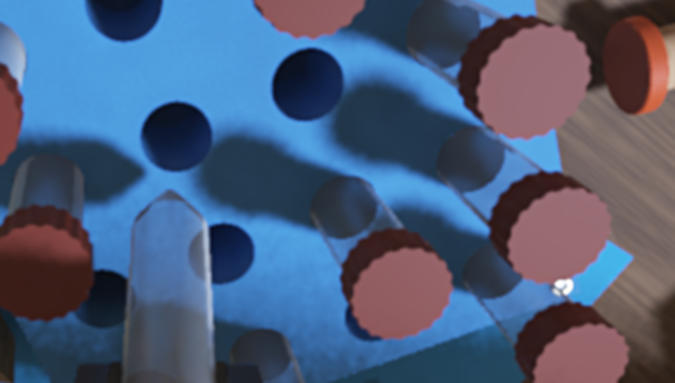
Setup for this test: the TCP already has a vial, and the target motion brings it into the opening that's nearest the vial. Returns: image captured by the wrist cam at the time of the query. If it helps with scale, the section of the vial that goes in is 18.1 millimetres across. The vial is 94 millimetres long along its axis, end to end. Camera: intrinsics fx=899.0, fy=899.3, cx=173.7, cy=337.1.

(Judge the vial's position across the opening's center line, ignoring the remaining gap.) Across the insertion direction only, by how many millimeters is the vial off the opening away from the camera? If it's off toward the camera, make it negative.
+10.5 mm
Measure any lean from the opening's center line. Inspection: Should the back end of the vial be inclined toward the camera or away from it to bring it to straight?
The back end should be inclined 9° toward the camera.
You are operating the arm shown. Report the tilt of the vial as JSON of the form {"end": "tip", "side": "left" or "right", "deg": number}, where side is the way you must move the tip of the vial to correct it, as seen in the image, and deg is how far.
{"end": "tip", "side": "left", "deg": 7}
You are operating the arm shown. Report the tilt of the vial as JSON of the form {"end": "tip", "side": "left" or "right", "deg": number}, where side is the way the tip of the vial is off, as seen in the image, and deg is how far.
{"end": "tip", "side": "right", "deg": 7}
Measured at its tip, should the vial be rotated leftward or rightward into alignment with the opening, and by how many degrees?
Leftward, 7°
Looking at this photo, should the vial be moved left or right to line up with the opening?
It should be moved right.
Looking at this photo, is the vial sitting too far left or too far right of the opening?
It's sitting too far left.
